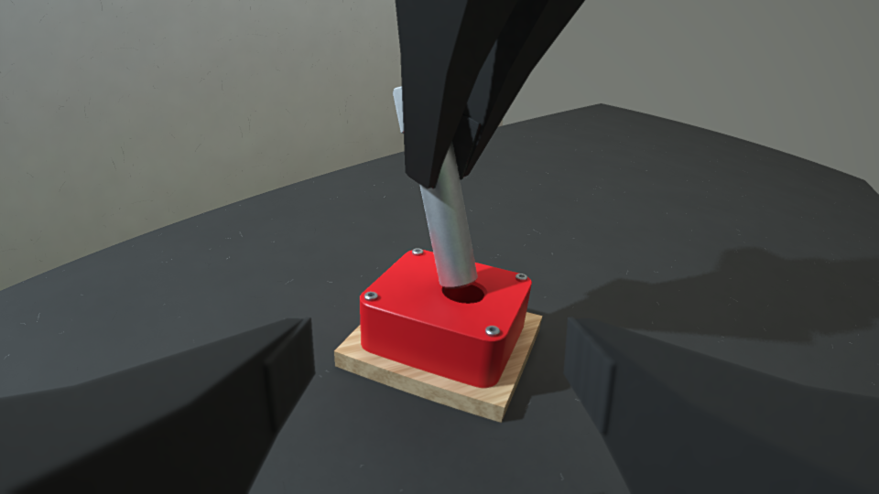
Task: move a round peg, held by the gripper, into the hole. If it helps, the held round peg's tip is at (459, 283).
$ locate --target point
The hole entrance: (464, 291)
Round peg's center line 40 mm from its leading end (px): (441, 193)
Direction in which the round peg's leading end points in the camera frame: [0.19, 0.96, 0.22]
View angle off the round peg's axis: 73 degrees
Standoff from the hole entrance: 2 mm
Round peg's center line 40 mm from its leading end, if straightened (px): (467, 196)
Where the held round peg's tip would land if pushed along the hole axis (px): (458, 288)
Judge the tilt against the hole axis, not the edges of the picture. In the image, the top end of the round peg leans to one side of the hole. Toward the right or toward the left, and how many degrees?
Toward the left, 16°
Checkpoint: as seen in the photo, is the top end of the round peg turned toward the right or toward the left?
left
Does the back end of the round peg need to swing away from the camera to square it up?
No
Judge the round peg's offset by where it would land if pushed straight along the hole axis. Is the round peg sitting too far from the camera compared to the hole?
Yes
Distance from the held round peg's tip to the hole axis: 3 mm
